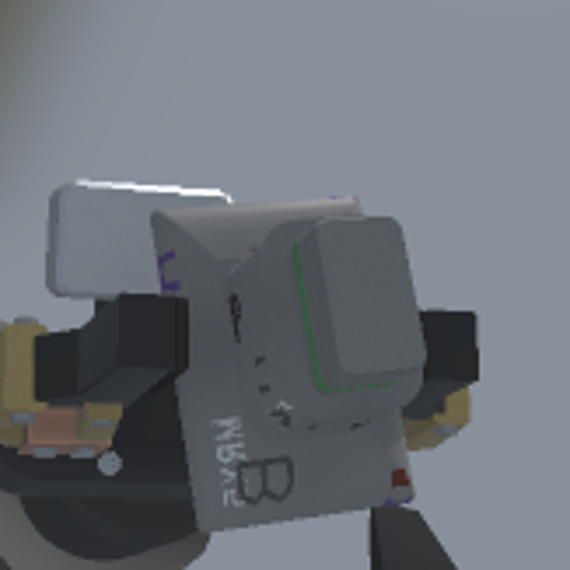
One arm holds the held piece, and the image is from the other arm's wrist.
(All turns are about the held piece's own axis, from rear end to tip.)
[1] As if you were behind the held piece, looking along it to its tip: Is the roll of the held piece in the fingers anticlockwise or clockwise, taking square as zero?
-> clockwise

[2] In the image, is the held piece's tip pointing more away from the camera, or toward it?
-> toward

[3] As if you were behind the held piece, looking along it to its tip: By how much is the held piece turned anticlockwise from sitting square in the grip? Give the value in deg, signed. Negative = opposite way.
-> -9
